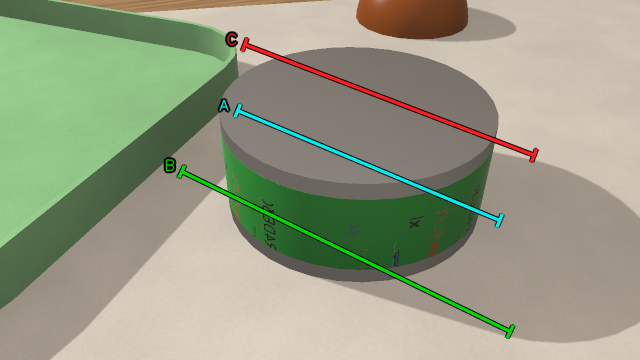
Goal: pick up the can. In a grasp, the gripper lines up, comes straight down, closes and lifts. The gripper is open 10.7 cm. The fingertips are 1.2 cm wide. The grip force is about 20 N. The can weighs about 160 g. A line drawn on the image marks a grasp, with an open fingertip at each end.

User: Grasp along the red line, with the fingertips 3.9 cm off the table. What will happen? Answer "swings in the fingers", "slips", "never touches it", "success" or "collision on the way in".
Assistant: never touches it
